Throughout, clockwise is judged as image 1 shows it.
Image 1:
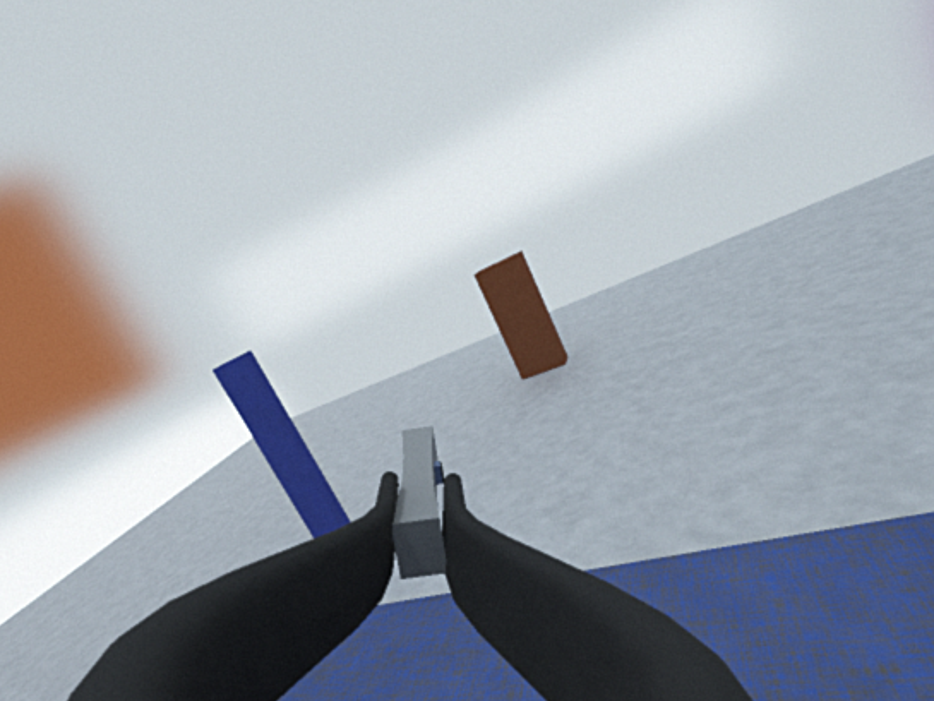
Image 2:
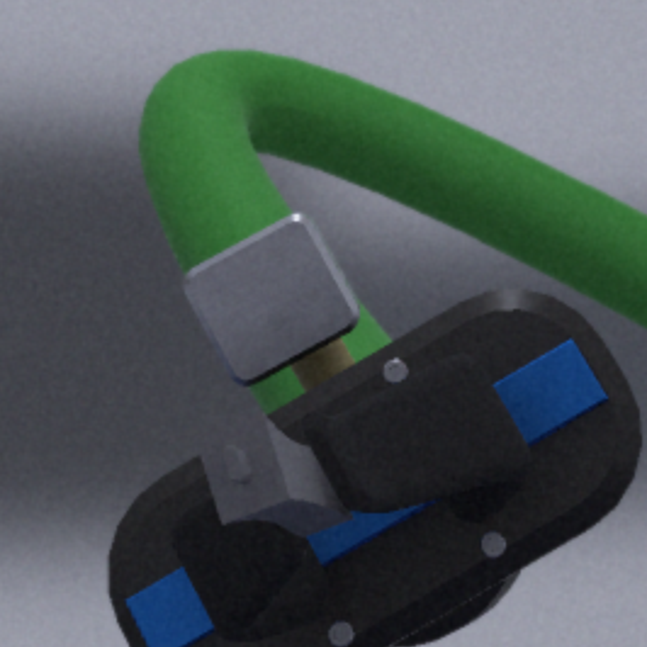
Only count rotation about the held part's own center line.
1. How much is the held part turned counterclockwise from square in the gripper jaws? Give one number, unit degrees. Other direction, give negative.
+9.9
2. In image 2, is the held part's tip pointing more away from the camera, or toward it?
Toward
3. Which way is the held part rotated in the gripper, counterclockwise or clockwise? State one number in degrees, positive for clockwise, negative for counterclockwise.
-9.9
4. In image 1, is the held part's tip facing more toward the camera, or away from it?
Away
